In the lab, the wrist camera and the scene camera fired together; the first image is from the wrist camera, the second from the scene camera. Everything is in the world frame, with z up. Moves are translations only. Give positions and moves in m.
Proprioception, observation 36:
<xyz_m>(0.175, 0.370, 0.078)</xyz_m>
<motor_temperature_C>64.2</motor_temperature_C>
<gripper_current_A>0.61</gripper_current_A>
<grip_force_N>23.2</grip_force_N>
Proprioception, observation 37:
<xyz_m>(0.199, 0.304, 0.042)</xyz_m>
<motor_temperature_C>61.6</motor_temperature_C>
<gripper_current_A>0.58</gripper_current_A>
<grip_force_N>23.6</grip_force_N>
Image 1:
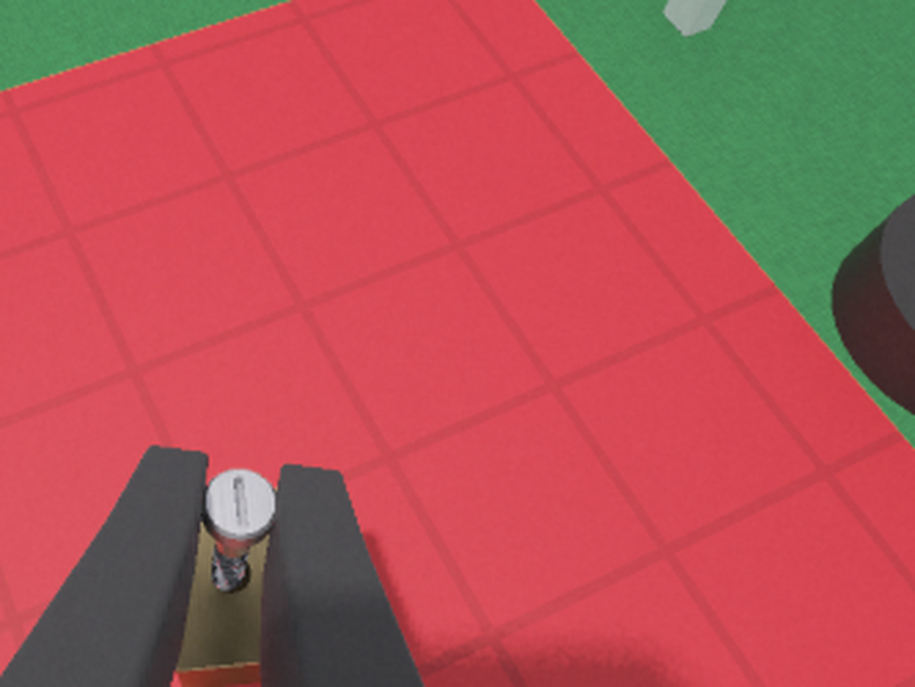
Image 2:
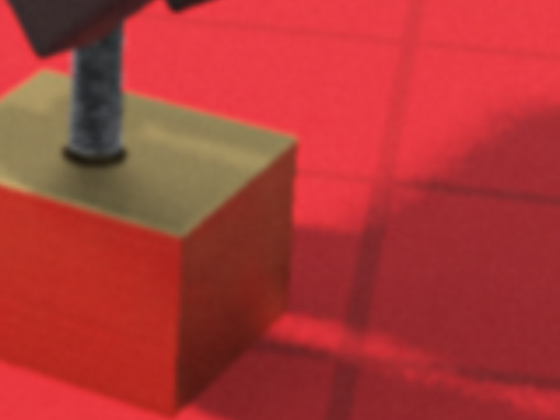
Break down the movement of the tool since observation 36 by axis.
(0.024, -0.066, -0.036)
